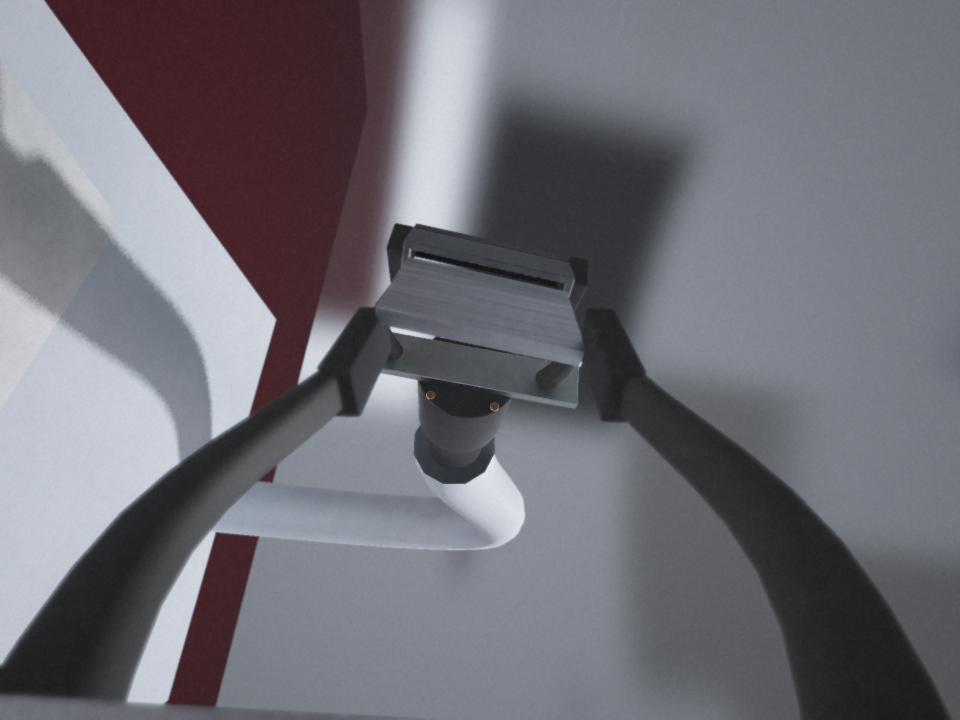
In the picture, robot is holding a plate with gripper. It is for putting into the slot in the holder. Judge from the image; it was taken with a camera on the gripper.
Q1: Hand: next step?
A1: It's lined up and straight, so slide it straight in.
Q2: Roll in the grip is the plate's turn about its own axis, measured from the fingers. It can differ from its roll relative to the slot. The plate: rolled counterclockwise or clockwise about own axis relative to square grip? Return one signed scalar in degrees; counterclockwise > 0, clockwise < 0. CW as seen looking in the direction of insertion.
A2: -13
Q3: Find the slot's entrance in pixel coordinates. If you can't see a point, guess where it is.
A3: [487, 274]
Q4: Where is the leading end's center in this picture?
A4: [486, 281]
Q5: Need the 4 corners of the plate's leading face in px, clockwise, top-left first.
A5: [407, 256], [566, 291], [562, 304], [406, 270]
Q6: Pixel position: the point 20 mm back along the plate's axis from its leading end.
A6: [484, 306]
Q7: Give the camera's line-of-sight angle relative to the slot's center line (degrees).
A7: 20
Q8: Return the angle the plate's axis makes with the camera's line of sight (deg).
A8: 21
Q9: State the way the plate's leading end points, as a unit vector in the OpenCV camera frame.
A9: [0.05, -0.51, 0.86]
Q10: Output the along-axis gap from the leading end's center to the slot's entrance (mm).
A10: 6
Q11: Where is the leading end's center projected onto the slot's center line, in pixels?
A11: [486, 281]
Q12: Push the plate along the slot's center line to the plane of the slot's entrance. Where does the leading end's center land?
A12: [487, 274]
